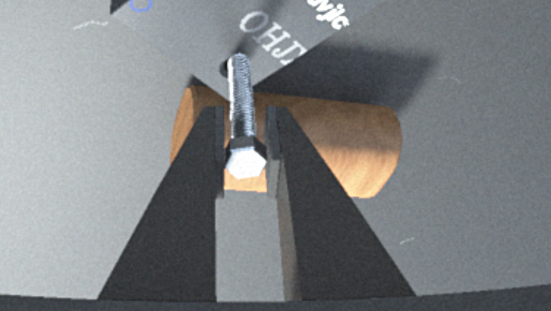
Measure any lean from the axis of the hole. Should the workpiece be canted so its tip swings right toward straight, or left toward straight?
Left

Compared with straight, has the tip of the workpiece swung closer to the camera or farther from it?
farther

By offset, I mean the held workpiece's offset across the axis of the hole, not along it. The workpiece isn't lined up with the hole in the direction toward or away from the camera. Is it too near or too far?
Too near

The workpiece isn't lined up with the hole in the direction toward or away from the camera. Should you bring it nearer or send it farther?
Farther

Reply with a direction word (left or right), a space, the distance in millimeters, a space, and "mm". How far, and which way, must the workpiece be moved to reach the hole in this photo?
left 1.6 mm

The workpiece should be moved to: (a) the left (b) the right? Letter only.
a

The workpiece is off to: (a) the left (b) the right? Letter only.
b
